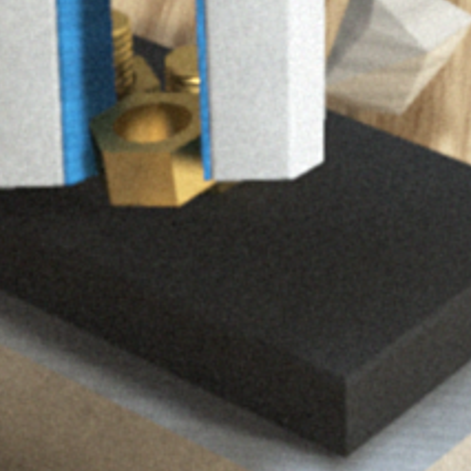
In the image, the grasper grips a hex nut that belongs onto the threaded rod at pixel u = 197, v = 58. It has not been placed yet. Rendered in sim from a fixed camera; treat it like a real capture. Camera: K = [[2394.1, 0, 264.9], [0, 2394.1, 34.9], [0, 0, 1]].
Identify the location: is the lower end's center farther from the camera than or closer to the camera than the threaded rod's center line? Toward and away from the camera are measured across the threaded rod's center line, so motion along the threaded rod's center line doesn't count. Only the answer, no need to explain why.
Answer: Closer
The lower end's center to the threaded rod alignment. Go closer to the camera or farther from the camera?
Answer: Farther
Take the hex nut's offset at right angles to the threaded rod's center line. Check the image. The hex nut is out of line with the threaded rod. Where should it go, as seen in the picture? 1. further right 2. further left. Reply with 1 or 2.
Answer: 1
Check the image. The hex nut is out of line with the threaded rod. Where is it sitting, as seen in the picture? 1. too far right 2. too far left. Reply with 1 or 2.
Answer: 2
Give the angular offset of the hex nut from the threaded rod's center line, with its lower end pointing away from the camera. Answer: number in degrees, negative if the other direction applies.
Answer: -0.4
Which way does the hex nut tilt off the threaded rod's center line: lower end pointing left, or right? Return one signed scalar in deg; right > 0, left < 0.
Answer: 5.9
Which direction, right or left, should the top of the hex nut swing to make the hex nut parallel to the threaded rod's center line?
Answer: Right
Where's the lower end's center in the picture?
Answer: (160,176)
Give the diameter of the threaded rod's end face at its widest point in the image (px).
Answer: 64
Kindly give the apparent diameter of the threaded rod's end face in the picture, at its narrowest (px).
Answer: 30
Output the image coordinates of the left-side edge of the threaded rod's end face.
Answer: (165,59)
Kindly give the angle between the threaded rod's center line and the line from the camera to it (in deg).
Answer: 62.1
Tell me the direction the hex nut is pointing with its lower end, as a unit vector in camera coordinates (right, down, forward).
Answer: [0.11, 0.88, 0.45]
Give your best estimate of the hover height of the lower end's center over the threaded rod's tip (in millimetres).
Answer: 0.9
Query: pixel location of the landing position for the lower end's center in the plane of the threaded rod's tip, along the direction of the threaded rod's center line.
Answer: (161,183)
